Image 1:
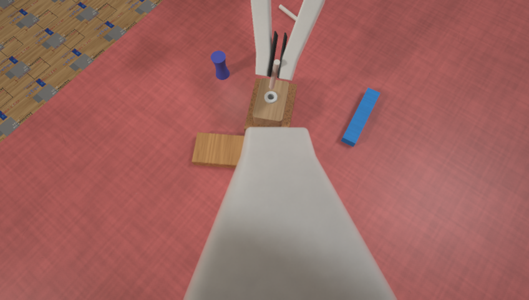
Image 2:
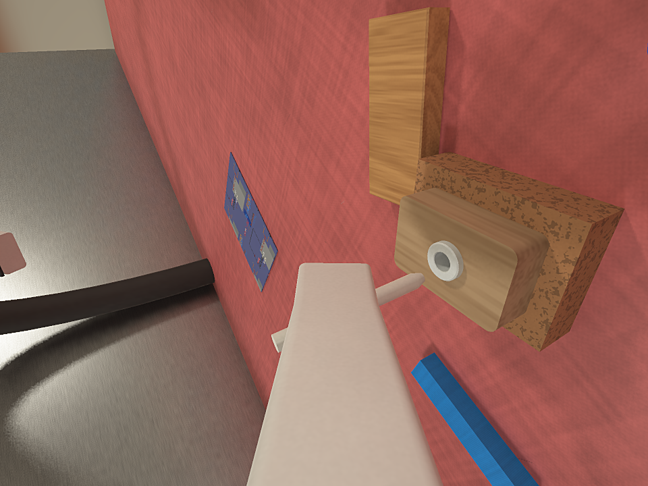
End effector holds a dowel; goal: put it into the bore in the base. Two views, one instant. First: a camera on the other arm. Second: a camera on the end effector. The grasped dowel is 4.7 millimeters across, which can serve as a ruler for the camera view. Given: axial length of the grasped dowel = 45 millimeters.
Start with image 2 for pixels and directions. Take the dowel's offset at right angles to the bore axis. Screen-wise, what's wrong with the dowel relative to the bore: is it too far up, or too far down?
It's too far down on the screen.

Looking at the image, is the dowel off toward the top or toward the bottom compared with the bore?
It's off toward the bottom of the image.

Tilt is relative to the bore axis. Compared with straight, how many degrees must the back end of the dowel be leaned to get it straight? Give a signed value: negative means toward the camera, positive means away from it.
-9°

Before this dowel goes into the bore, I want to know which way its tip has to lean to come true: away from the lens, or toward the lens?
Away from the lens

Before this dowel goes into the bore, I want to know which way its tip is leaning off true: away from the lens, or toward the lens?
Toward the lens

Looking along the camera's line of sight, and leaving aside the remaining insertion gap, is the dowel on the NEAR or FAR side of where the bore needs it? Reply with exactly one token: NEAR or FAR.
NEAR
